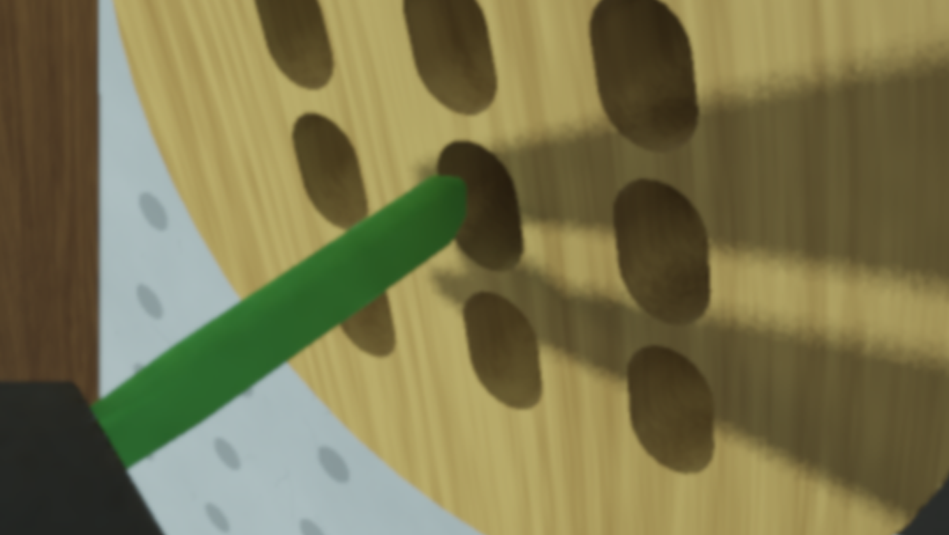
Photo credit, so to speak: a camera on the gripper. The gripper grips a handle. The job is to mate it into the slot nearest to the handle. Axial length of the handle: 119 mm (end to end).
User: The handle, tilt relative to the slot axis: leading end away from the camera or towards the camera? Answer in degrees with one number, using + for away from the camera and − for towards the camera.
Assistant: 5
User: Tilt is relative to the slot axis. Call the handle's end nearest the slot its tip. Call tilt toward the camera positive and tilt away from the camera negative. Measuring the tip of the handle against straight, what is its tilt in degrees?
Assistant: -5°
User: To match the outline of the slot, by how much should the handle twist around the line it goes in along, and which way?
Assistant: Anticlockwise, 10°.
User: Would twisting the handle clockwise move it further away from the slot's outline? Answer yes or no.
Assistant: Yes
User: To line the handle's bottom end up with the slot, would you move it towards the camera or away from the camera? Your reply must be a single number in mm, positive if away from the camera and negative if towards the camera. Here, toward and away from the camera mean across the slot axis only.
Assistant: -2
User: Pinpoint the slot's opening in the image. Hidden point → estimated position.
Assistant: [480, 206]
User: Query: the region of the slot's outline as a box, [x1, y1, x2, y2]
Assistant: [436, 139, 523, 271]
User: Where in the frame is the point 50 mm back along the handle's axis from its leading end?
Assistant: [160, 403]
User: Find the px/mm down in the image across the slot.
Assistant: 8.5
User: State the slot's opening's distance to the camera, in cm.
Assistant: 15.2 cm
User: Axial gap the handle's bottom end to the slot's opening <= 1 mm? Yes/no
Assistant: Yes
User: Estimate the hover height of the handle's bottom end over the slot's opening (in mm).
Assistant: 0 mm
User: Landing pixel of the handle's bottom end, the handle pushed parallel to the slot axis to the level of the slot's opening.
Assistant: [460, 197]
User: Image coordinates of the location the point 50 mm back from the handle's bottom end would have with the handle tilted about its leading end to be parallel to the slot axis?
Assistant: [145, 418]
